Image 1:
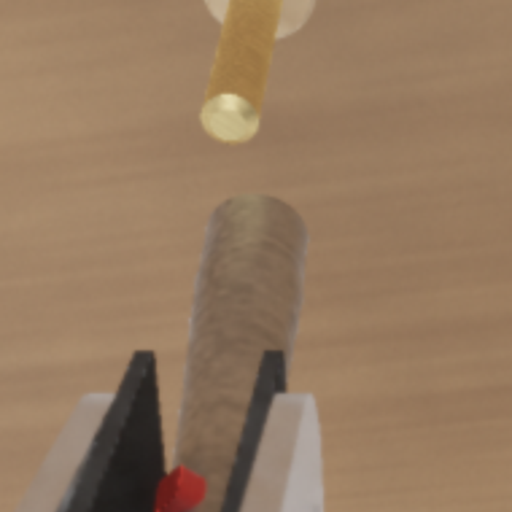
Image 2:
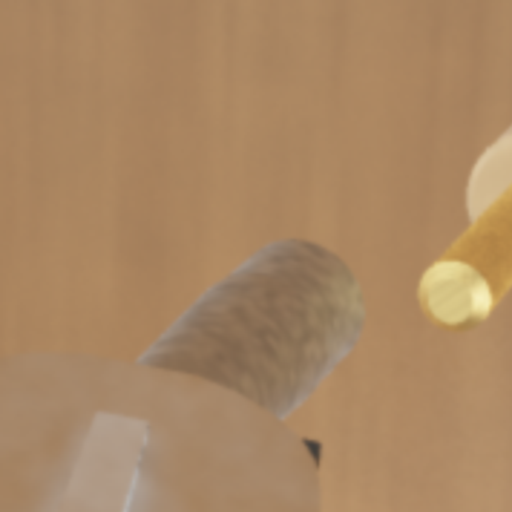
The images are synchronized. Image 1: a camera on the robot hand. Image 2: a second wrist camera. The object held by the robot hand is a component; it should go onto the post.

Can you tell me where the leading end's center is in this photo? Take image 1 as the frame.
[257, 233]

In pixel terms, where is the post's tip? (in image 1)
[228, 125]

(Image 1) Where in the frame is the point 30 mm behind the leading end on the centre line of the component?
[226, 445]

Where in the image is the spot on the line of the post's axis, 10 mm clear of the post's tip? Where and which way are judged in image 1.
[215, 185]

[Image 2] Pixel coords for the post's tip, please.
[450, 301]

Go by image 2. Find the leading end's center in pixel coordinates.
[301, 303]

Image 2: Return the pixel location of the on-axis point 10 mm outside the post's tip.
[410, 345]

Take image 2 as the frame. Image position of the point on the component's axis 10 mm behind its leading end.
[251, 349]

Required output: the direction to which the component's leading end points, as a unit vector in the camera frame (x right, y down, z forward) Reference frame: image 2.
[0.28, -0.40, 0.87]

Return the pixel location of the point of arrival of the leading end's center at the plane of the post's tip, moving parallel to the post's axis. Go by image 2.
[317, 288]

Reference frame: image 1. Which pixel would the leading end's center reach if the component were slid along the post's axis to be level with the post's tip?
[261, 212]

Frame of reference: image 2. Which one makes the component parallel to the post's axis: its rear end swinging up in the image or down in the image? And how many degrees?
up, 1°

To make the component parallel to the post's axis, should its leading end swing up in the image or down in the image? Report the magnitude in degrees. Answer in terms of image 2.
down, 1°
